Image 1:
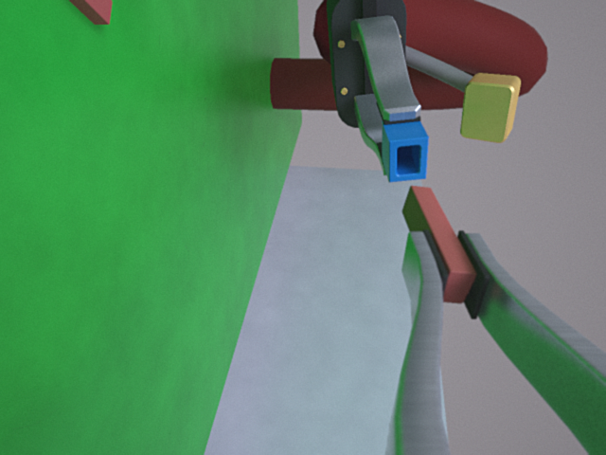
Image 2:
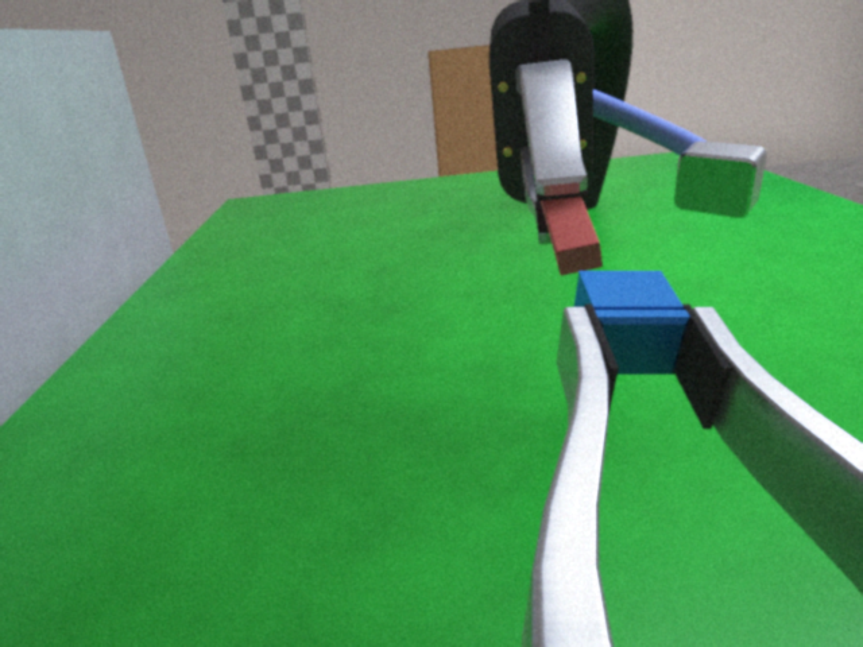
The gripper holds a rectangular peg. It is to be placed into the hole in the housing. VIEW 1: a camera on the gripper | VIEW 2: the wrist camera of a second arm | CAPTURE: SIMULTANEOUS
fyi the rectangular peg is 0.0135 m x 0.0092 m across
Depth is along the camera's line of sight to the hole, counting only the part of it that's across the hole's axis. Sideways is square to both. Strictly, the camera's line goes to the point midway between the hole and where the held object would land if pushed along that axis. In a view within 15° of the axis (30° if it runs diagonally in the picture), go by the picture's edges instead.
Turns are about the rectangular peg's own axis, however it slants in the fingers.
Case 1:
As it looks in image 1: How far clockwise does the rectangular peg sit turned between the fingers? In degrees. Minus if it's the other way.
+7

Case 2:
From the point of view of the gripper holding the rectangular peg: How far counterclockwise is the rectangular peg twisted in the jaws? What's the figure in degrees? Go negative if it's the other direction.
-7
